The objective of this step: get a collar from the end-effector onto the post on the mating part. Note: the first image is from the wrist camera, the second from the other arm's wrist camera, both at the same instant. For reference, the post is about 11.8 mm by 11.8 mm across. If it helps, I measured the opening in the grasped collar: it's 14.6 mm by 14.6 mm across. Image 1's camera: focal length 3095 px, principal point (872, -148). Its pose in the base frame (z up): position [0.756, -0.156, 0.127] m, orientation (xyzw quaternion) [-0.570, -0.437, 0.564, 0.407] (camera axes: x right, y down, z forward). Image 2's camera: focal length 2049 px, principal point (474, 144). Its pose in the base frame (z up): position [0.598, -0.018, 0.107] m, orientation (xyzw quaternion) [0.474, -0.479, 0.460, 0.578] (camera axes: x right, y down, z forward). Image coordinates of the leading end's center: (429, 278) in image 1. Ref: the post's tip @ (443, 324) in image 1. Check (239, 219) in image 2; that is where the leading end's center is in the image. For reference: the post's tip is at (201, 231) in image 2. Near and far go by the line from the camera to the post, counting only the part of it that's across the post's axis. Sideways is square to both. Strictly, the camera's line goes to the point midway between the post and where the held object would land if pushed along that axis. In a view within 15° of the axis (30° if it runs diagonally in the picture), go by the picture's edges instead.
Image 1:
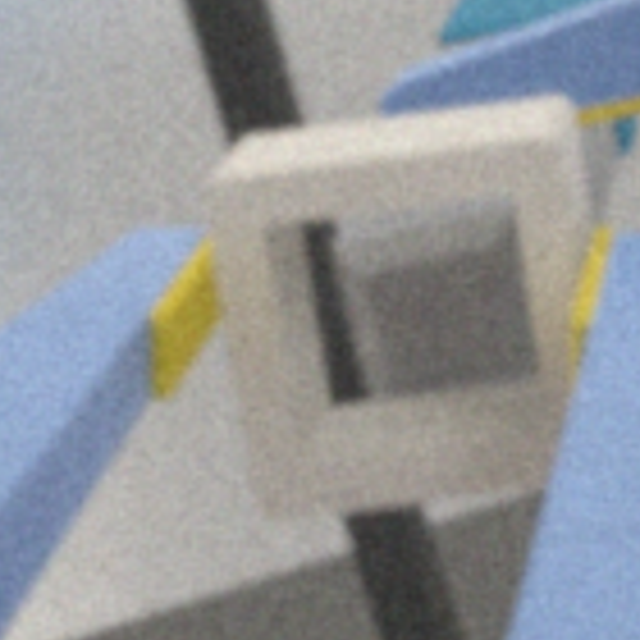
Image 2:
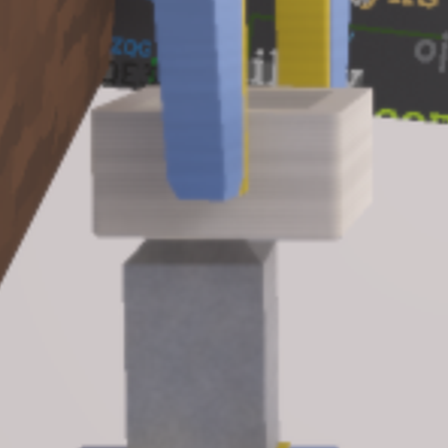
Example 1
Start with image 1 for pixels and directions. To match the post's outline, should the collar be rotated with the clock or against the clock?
against
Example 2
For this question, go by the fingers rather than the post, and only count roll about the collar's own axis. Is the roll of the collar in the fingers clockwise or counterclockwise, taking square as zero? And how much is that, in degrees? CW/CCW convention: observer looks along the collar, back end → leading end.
8° counterclockwise
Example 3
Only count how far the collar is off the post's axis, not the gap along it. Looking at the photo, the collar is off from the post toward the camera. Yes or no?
Yes
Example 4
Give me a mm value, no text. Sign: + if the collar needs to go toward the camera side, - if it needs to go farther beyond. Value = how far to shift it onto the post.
-2.7
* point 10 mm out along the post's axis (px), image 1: (422, 376)
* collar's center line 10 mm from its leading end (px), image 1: (407, 328)
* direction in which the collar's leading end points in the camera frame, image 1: [-0.02, -0.15, 0.99]
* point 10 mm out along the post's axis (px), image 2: (199, 117)
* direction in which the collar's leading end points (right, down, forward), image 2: [0.00, 0.99, 0.13]
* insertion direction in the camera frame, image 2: [0.00, 0.99, 0.13]
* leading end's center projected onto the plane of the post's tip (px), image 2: (239, 231)
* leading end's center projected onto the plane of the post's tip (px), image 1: (431, 273)
